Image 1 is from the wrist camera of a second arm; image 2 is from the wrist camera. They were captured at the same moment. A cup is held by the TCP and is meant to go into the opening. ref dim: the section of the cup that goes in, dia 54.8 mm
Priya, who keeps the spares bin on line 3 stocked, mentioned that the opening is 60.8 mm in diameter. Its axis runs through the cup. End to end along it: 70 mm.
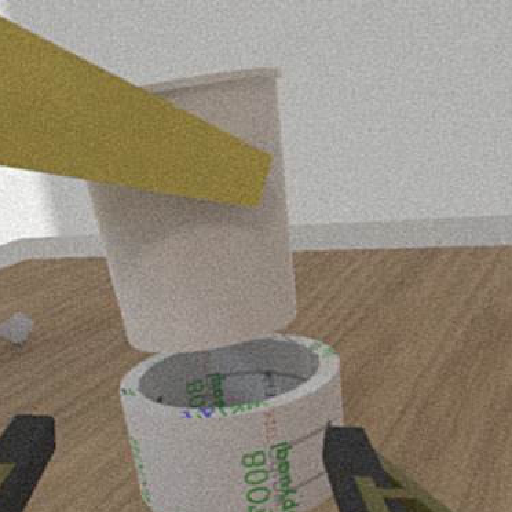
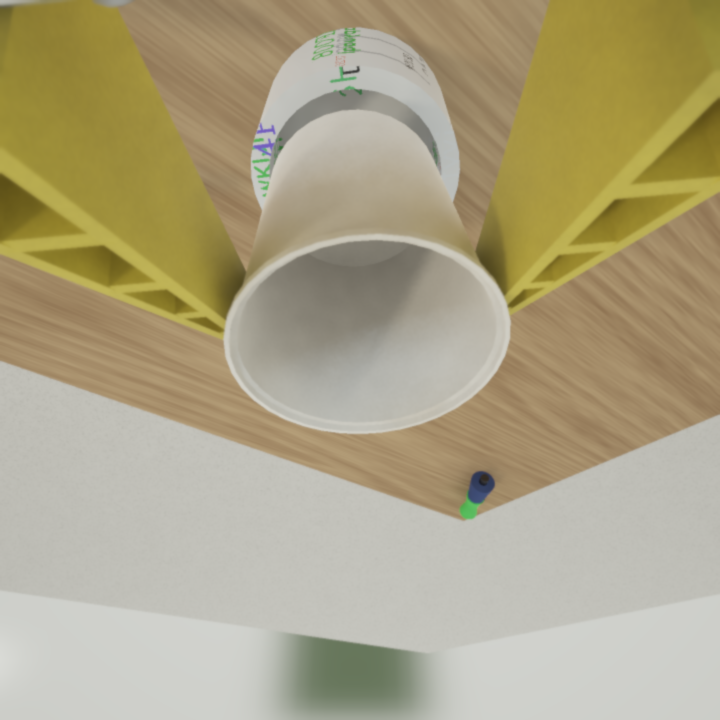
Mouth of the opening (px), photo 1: [228, 370]
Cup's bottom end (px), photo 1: [212, 324]
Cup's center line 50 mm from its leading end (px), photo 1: [183, 162]
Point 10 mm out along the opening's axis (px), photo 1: [224, 341]
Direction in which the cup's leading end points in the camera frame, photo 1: [0.16, 0.92, 0.36]
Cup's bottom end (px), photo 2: [354, 198]
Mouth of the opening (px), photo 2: [355, 182]
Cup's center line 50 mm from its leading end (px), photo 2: [363, 298]
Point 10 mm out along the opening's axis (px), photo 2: [355, 196]
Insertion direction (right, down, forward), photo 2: [0.00, -0.76, 0.65]
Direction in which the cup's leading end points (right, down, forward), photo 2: [-0.05, -0.74, 0.67]
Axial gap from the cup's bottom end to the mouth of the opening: 16.5 mm
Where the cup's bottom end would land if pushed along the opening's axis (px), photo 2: [355, 173]
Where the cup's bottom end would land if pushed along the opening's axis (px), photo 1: [219, 371]
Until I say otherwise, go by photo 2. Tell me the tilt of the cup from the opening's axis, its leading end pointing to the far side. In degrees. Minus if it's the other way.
1
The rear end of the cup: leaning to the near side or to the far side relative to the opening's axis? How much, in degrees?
Near side, 1°
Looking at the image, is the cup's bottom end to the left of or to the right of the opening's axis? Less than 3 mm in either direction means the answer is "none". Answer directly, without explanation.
none
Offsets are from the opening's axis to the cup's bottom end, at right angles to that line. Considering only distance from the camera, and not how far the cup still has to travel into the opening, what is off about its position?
It is too close to the camera
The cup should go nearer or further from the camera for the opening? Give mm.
Further, 3.1 mm.
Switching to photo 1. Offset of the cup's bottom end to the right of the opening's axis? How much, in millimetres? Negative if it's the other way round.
-3.1
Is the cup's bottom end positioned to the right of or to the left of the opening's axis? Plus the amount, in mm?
Left, 3.1 mm
